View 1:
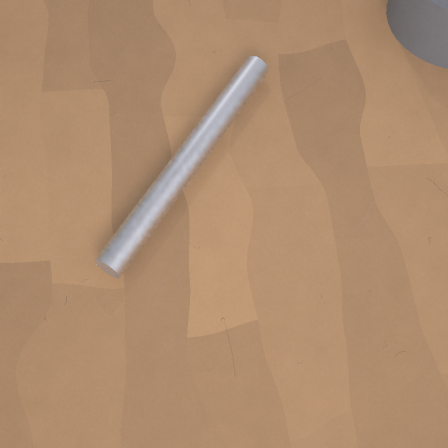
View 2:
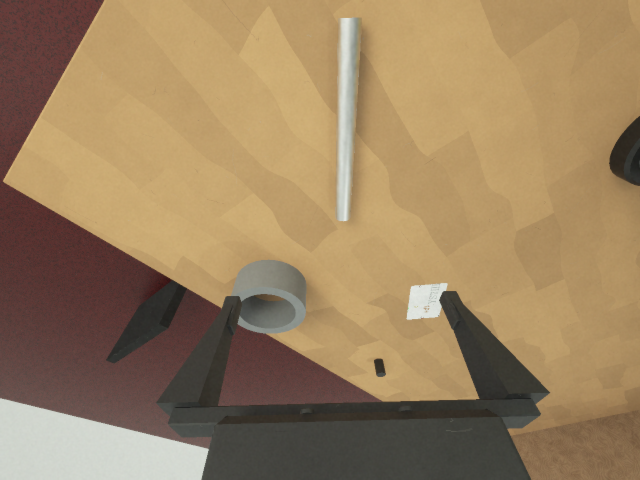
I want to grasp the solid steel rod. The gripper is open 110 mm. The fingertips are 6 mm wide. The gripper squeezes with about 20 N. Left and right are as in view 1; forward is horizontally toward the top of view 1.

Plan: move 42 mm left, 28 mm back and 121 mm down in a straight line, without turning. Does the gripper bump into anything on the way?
No
